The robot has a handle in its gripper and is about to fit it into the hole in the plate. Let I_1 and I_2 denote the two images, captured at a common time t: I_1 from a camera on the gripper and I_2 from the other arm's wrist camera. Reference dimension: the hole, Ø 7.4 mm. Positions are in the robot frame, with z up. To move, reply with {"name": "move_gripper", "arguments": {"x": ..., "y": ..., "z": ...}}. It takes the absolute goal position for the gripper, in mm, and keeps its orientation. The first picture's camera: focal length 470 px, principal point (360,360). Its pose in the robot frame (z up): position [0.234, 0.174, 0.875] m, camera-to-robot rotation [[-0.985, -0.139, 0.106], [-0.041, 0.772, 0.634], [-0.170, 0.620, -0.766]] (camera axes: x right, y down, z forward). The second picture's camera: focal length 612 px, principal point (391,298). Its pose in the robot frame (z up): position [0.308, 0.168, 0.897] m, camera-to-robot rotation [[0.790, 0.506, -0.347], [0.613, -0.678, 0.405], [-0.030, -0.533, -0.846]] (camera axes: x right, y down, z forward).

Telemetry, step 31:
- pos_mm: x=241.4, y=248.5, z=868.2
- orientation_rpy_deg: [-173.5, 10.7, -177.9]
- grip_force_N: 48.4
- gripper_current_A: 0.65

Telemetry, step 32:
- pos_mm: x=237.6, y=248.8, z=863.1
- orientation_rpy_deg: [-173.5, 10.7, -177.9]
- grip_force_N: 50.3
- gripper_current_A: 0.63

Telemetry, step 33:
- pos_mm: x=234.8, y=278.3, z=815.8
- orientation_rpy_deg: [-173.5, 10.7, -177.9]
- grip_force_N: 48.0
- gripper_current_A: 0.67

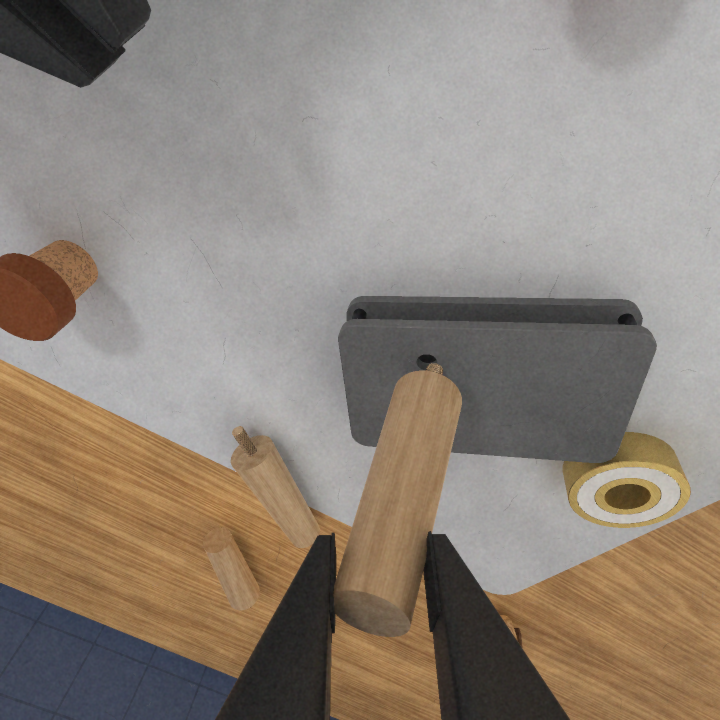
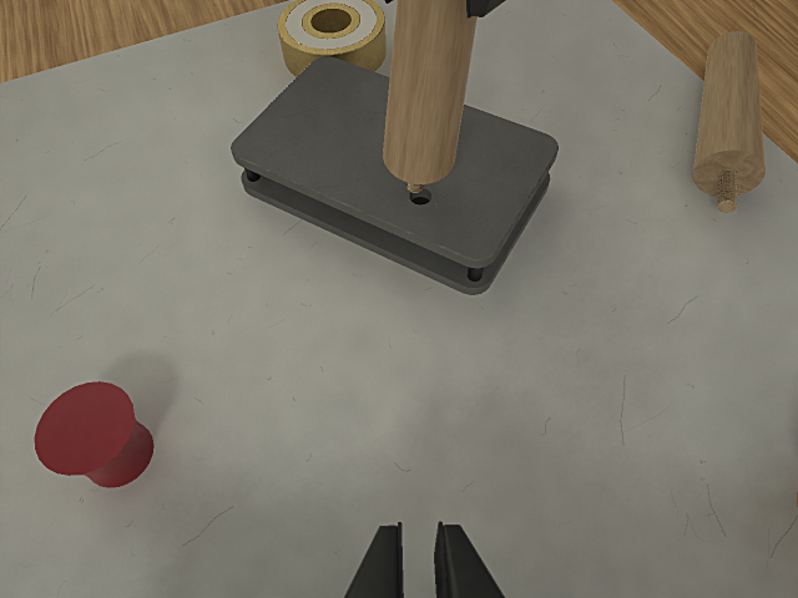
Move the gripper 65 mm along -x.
{"name": "move_gripper", "arguments": {"x": 169.8, "y": 278.3, "z": 815.8}}
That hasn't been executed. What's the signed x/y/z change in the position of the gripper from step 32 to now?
x=-2.8, y=29.5, z=-47.3
